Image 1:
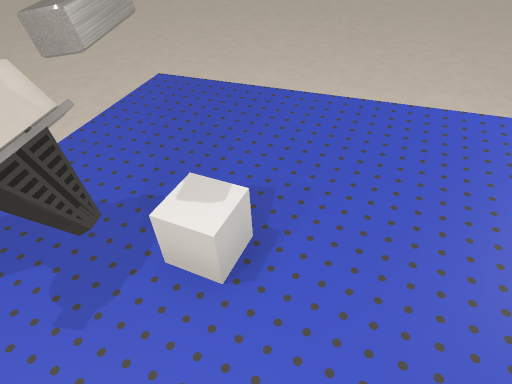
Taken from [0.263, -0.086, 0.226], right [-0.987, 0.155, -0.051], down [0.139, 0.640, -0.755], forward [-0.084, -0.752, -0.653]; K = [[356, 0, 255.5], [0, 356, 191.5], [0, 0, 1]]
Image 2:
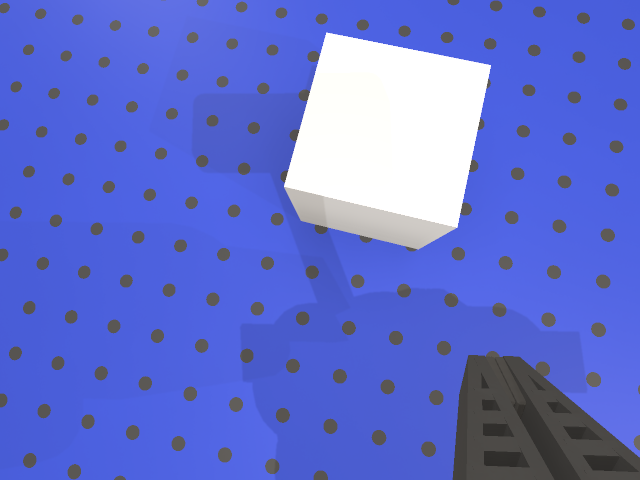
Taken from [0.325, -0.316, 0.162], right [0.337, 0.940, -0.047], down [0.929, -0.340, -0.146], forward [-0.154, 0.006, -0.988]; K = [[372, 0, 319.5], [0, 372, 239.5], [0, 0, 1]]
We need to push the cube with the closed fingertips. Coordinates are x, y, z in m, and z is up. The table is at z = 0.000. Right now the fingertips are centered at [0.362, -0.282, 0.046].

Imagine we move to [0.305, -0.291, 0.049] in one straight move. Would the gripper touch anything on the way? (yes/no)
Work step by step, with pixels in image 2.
Path of the gripper's tip: [488, 376] to [391, 205]
Height above the table: 0.046 m to 0.049 m
After 0.045 m, a finger hits the cube at [440, 223].
Answer: yes

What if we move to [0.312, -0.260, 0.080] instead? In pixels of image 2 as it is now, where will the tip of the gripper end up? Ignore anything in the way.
[552, 157]

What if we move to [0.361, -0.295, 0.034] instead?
[436, 377]

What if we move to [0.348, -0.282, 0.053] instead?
[478, 332]
